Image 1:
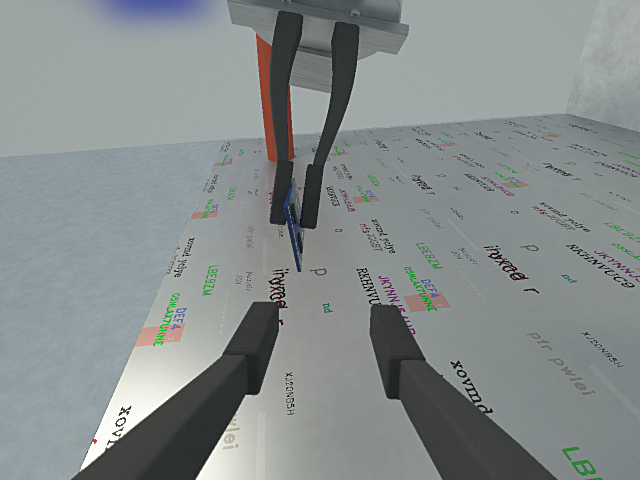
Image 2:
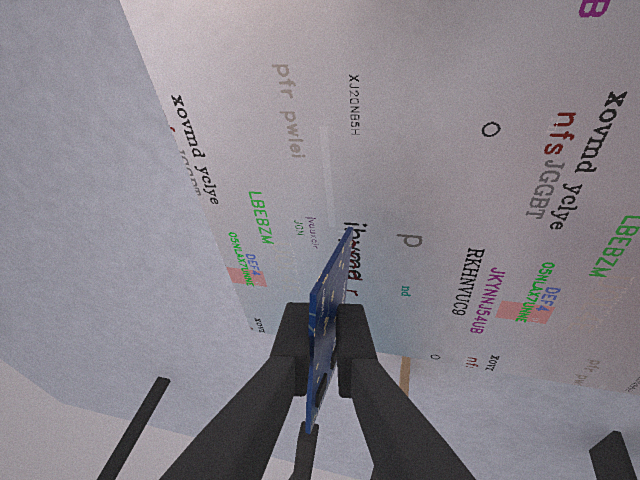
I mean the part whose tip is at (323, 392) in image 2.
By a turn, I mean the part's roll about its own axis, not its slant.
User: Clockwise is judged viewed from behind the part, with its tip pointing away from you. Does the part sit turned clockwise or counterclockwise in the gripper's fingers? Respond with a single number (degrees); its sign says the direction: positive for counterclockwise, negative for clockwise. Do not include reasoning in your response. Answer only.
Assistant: -19

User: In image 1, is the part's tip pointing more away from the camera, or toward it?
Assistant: Toward

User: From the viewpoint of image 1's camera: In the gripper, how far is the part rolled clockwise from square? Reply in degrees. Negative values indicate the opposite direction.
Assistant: -19

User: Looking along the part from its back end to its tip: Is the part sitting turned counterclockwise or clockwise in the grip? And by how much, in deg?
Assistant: 19° clockwise

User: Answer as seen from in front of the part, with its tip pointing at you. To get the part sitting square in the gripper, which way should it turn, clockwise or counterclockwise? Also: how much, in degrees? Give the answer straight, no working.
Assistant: 19° clockwise
